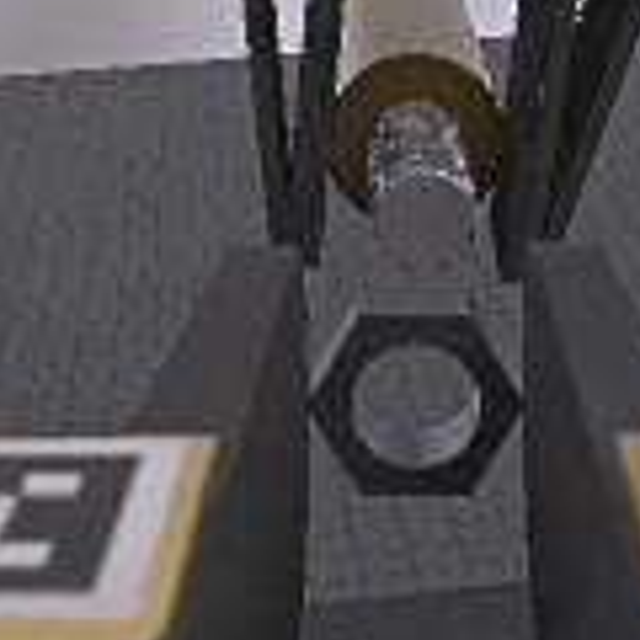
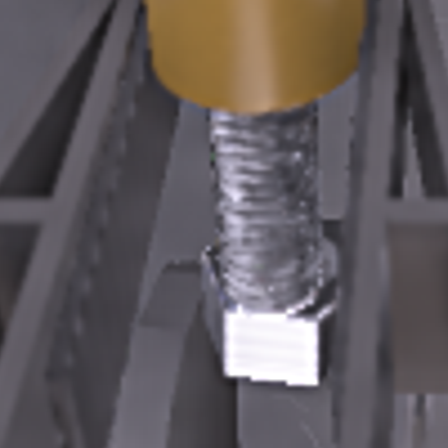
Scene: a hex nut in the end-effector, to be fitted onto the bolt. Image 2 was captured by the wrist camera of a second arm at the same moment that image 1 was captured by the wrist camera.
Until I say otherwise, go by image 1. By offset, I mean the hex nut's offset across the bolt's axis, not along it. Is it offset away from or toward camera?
Away

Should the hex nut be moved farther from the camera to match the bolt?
No

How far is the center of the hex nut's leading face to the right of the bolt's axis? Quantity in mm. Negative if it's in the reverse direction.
-1.9

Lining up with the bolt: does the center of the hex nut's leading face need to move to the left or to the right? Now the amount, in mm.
Right, 1.9 mm

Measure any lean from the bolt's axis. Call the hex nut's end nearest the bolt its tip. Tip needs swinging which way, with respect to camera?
Toward the camera.

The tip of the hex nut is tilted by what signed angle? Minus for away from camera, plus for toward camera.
-3°
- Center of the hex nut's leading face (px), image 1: [415, 373]
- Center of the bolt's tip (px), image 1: [425, 221]
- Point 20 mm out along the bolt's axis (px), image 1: [437, 317]
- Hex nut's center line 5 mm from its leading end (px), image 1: [415, 397]
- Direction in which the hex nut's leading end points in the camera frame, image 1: [0.01, -0.21, 0.98]
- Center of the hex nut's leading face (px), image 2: [287, 262]
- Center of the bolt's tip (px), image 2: [272, 283]
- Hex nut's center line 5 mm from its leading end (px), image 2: [287, 309]
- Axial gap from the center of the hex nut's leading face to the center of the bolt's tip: 6.4 mm
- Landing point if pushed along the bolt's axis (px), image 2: [284, 202]
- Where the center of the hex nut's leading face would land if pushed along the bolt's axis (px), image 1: [412, 340]
